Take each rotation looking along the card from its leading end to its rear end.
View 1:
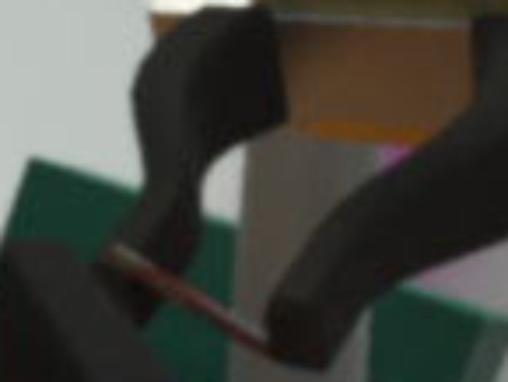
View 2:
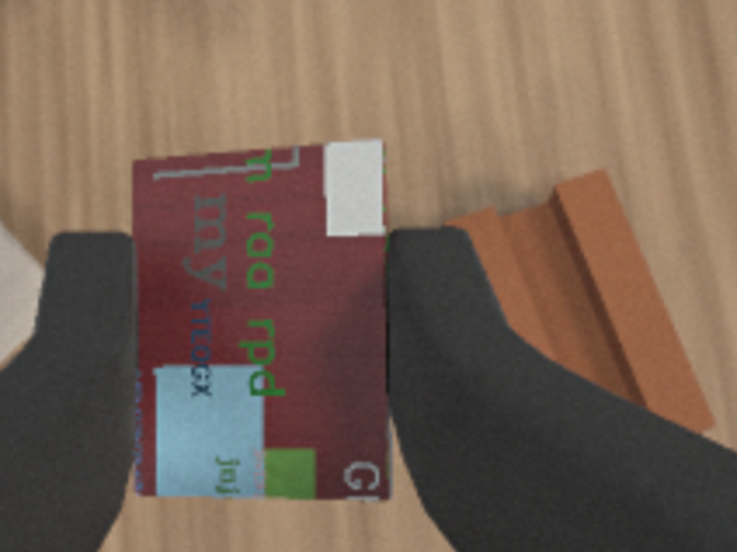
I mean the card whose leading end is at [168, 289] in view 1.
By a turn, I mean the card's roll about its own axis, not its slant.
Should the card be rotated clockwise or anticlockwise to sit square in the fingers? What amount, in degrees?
anticlockwise, 20°
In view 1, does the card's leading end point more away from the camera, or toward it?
toward
